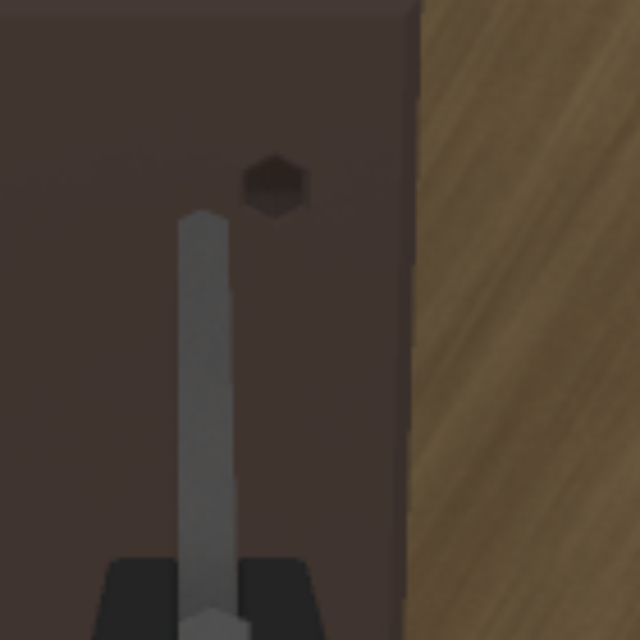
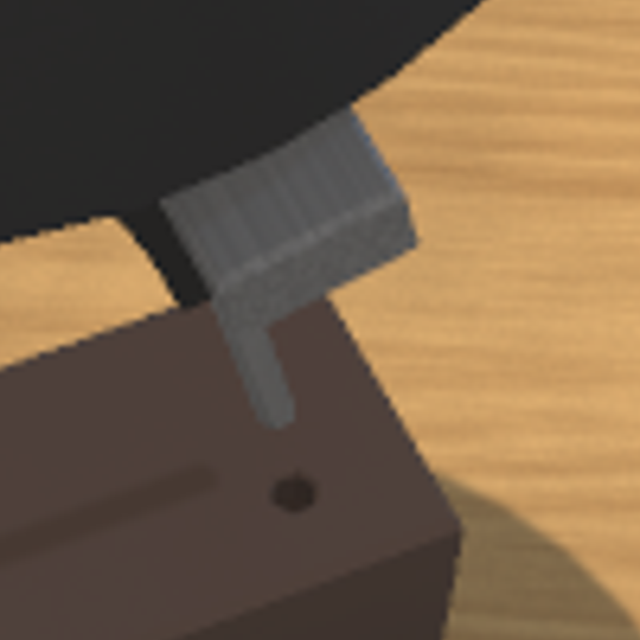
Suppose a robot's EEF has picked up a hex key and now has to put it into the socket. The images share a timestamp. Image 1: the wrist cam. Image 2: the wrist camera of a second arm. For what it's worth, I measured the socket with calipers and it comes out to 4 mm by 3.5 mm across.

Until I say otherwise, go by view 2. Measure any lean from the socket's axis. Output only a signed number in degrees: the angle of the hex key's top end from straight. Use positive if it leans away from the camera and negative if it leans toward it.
-8
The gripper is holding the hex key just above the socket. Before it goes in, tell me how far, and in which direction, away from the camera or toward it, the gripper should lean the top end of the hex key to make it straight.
8 degrees, away from the camera
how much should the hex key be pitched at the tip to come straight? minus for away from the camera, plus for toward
+8°
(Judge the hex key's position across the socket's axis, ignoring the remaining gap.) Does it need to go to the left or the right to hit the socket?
right
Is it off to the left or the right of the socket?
left
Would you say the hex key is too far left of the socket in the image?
Yes
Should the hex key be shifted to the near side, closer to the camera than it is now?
Yes
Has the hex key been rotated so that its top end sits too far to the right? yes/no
no
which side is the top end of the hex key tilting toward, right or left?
left
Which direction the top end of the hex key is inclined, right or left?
It is inclined to the left.
